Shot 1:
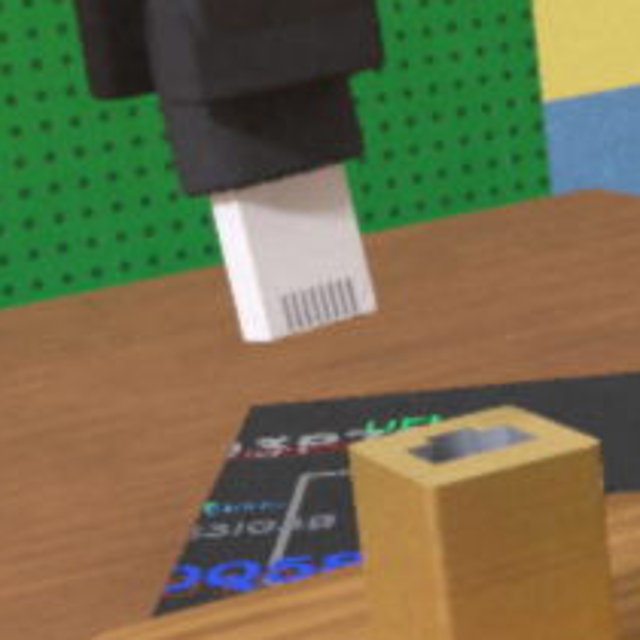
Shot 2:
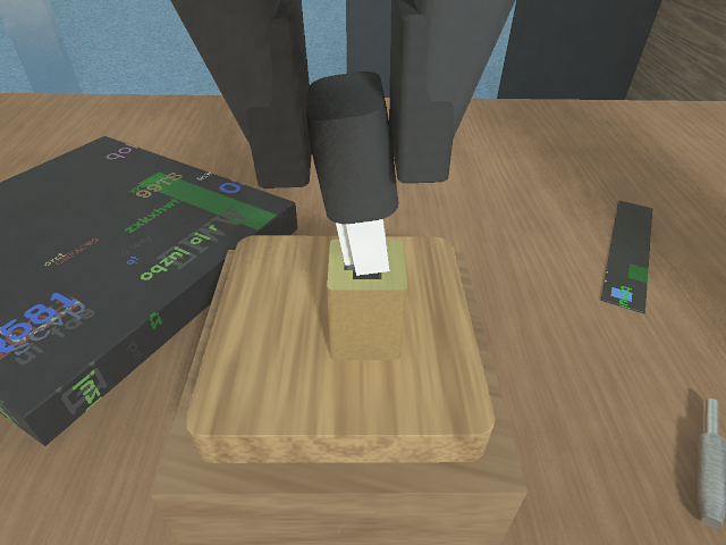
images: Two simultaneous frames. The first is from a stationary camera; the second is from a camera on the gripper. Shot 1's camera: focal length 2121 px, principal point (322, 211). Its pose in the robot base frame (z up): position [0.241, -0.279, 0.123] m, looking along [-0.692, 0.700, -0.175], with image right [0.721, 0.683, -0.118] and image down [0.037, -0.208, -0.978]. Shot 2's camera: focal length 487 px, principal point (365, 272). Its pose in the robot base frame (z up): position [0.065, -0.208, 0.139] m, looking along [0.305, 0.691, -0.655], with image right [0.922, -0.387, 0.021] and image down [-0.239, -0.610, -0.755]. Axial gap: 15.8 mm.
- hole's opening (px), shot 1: (471, 444)
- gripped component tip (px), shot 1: (311, 326)
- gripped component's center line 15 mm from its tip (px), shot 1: (275, 177)
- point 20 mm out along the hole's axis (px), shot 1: (450, 253)
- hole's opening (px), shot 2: (366, 263)
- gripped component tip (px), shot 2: (371, 254)
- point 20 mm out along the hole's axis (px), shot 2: (368, 195)
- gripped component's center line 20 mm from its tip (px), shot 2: (357, 172)
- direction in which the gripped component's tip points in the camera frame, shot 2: [0.13, 0.71, 0.69]
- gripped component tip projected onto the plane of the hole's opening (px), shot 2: (369, 308)
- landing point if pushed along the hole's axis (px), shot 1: (330, 481)
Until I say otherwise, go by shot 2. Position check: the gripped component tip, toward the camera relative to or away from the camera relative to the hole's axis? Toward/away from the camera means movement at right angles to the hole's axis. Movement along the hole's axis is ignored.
toward
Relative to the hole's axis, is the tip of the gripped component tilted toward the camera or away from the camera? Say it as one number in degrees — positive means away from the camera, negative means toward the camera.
3.8
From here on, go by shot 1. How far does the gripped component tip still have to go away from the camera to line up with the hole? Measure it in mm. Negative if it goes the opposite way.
7
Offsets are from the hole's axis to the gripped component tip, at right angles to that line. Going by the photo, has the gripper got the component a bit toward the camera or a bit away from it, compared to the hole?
A bit toward the camera, 7 mm.
